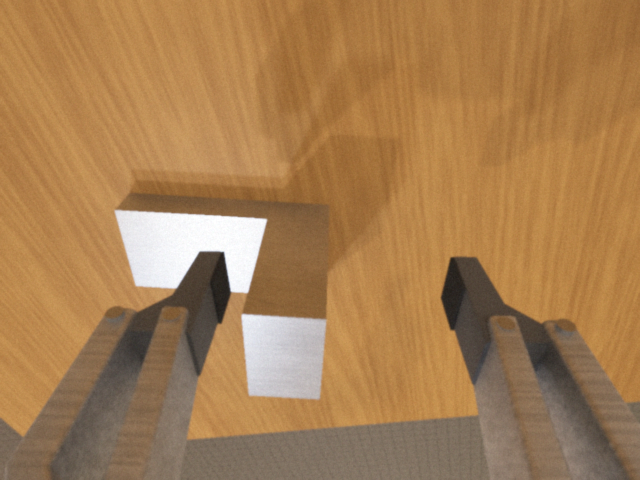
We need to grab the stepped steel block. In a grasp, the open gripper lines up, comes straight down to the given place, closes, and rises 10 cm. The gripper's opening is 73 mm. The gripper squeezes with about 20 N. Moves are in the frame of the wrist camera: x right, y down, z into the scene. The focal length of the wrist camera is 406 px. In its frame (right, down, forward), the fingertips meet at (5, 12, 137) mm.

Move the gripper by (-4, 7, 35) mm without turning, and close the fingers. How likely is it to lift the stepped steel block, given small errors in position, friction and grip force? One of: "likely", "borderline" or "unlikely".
likely

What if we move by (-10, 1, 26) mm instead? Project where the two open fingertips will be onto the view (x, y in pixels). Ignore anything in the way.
(218, 270) and (400, 274)

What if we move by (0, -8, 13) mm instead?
(236, 249) and (434, 253)

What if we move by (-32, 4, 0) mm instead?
(135, 285) and (350, 290)

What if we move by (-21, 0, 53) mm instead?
(209, 263) and (366, 267)

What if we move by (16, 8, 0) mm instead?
(276, 296) and (493, 302)

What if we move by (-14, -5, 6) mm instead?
(192, 258) and (399, 263)

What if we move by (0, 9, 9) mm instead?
(234, 296) and (437, 301)
